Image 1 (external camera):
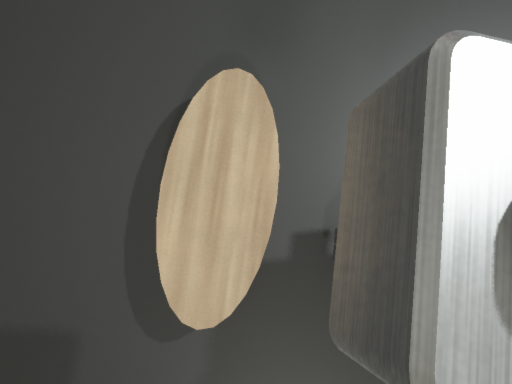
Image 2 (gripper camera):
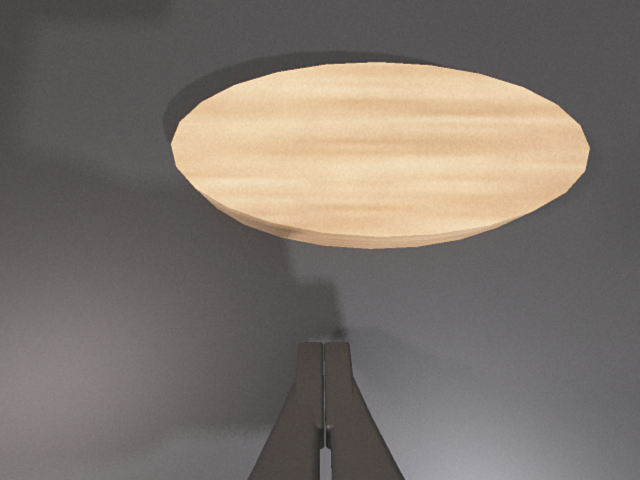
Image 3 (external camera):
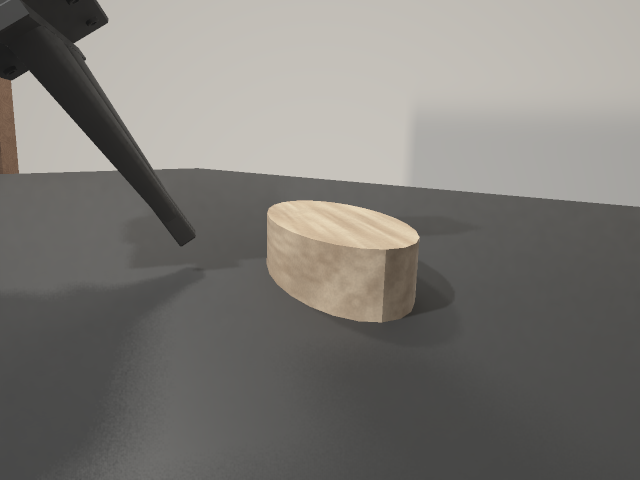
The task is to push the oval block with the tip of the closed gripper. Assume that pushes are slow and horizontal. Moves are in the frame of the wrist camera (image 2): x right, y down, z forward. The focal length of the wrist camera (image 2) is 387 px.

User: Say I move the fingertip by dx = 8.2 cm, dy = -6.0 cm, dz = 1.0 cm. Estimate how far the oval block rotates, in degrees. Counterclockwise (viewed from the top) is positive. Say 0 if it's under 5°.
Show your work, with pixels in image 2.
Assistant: The push goes from (323, 351) to (589, 150).
In image 2, it goes mostly right.
The center of mass is at (374, 160).
The push's line passes below the center of mass.
Pushing right, below the center of mass, turns it counterclockwise.
Answer: 11

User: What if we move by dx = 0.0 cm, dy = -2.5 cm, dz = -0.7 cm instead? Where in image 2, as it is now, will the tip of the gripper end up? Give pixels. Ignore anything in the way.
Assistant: (324, 267)

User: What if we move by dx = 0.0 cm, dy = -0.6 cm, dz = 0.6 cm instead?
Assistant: (323, 324)
